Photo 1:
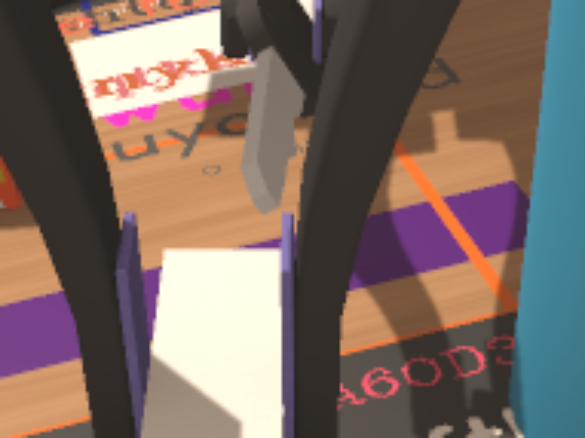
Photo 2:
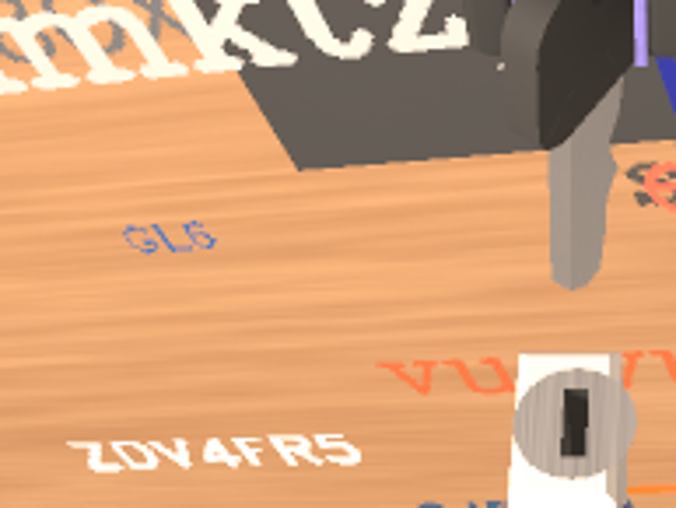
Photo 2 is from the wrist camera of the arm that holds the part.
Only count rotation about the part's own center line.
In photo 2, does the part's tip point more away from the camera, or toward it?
Away

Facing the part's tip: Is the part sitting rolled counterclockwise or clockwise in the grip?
Counterclockwise

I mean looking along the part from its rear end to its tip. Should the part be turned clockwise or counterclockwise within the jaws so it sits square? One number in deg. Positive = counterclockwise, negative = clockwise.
32

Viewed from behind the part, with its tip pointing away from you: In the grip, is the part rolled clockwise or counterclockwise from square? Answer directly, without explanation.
Clockwise

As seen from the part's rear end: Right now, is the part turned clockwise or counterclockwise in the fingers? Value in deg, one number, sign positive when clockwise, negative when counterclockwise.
32
